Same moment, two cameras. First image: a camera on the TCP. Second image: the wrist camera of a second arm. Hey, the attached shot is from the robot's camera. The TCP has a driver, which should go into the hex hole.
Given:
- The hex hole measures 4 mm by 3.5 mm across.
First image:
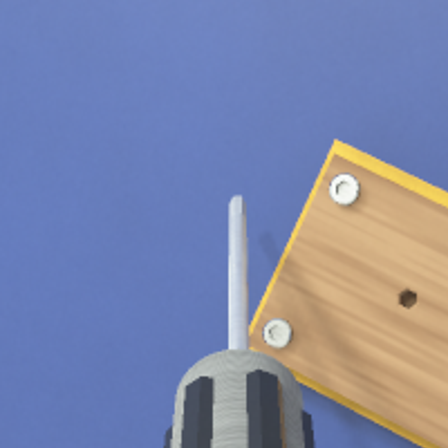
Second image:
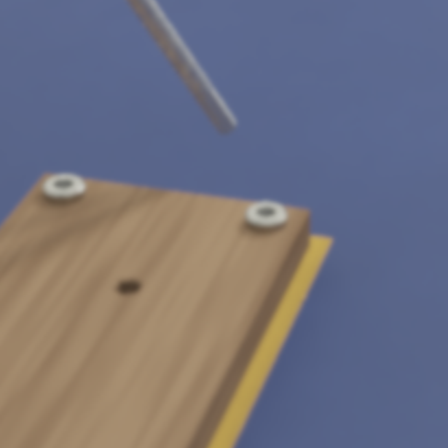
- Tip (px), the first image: (237, 203)
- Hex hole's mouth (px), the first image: (407, 299)
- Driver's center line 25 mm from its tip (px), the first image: (238, 250)
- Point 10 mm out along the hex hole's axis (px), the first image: (399, 298)
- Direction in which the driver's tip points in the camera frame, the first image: [-0.03, -0.58, 0.81]
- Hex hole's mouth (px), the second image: (127, 286)
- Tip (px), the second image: (227, 127)
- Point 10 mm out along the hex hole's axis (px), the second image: (124, 225)
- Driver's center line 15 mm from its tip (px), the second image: (188, 71)
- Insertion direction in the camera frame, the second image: [-0.04, 0.90, 0.44]
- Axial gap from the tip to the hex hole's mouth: 5.3 mm
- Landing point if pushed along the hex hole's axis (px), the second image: (228, 156)
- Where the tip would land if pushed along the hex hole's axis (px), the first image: (245, 205)
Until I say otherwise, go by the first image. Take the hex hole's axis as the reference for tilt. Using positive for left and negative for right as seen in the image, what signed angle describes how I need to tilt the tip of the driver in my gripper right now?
-17°
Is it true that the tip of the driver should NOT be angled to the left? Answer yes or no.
yes
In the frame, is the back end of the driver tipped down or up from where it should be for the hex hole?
down
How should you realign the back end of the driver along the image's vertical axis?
Tilt it up
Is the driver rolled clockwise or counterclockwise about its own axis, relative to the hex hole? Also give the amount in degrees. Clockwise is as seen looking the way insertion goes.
Hard to tell from this view: somewhere between 6° clockwise and 26° counterclockwise. I'd look again from closer, or from another side.
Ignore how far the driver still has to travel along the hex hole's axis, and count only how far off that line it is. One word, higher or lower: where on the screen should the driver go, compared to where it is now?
lower
